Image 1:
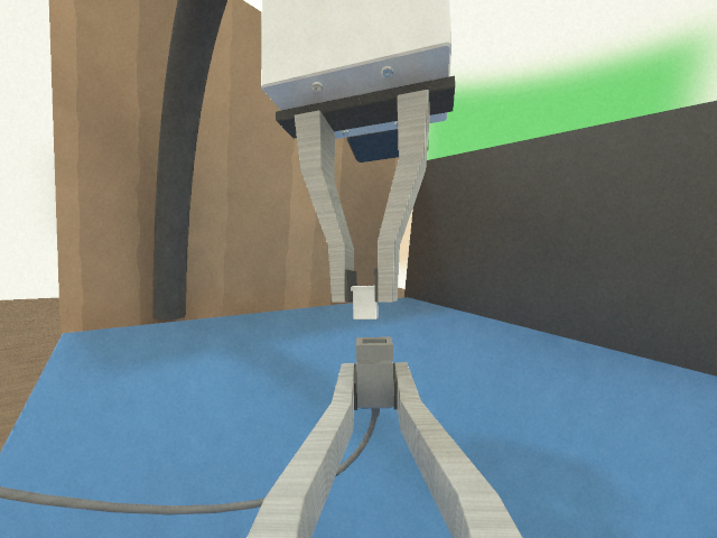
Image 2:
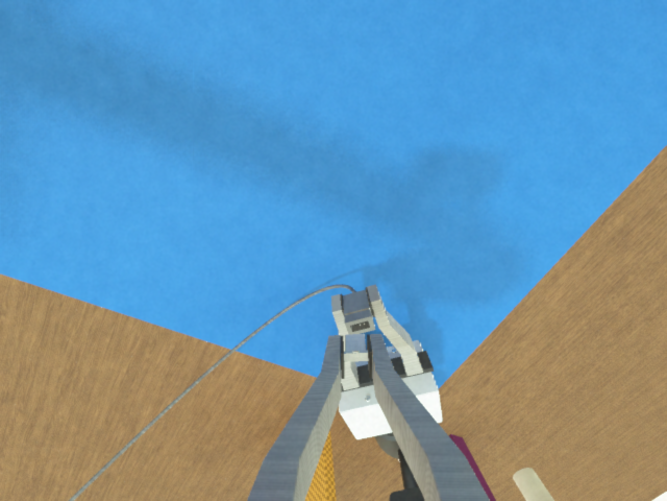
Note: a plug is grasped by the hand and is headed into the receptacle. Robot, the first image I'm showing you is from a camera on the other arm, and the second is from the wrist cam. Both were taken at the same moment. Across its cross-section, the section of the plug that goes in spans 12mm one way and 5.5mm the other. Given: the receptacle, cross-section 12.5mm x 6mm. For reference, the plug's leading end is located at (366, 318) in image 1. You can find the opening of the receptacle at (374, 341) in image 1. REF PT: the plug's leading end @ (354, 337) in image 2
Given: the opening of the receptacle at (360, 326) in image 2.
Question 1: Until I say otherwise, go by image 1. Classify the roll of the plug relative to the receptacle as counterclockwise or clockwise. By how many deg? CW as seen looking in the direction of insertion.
12 deg clockwise
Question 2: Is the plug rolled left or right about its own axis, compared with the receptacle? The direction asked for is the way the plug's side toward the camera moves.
Left
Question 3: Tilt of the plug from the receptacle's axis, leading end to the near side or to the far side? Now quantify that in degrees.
4 deg to the near side
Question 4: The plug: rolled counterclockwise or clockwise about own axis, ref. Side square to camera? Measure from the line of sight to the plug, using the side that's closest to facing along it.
Clockwise
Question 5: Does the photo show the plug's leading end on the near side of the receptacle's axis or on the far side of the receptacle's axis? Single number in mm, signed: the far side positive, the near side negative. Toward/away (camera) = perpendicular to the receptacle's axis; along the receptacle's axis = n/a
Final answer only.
2.3
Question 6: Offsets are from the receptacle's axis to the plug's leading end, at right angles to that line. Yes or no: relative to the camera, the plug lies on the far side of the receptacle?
Yes
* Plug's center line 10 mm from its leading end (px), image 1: (365, 299)
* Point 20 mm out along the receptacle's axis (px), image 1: (373, 302)
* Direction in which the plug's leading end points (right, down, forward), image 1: [0.04, 1.00, 0.03]
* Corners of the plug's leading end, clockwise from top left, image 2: (344, 334), (364, 333), (364, 340), (345, 341)
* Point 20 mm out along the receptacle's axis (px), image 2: (363, 349)
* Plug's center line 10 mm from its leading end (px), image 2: (355, 348)
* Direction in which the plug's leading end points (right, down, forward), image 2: [0.01, -0.36, 0.93]
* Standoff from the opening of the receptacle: 11.1 mm
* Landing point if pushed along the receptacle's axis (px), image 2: (353, 325)
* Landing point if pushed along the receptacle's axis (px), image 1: (366, 339)
